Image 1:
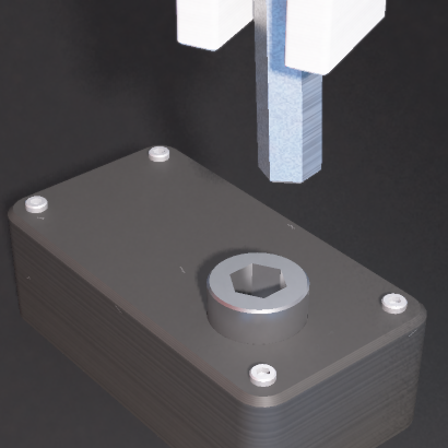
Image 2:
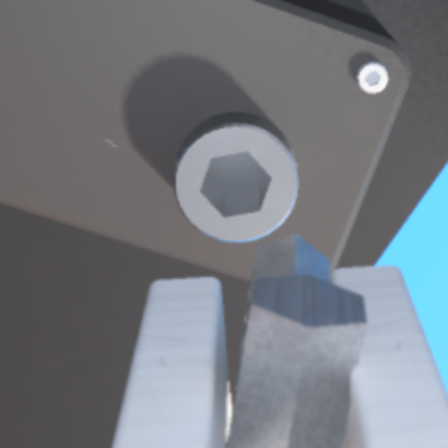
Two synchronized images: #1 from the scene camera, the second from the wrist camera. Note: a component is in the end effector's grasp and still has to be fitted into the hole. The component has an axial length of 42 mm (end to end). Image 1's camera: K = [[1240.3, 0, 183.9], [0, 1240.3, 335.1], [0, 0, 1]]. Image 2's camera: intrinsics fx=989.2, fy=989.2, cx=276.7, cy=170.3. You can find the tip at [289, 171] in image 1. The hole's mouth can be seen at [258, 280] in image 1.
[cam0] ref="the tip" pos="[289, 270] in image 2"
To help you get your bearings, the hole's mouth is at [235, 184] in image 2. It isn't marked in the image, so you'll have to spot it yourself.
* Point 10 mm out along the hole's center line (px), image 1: [259, 229]
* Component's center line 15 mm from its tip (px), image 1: [288, 76]
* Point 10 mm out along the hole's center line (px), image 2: [234, 209]
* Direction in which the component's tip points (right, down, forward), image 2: [0.03, -0.28, 0.96]
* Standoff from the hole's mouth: 24 mm
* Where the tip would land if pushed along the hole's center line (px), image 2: [282, 202]
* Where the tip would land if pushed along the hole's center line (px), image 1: [284, 300]

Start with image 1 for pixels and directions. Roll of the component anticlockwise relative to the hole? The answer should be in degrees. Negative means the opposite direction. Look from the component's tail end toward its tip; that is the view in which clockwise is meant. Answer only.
10

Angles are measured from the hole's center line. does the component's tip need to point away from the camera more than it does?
yes

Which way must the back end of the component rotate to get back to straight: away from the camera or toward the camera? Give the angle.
Toward the camera, 2°

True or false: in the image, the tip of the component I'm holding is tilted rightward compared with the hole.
True

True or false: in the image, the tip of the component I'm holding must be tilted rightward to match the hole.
False

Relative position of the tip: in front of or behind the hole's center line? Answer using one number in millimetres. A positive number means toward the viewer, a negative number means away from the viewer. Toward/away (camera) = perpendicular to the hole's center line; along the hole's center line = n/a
5

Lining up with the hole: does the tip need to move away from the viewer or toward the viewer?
Away

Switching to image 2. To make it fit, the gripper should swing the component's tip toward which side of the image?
Left
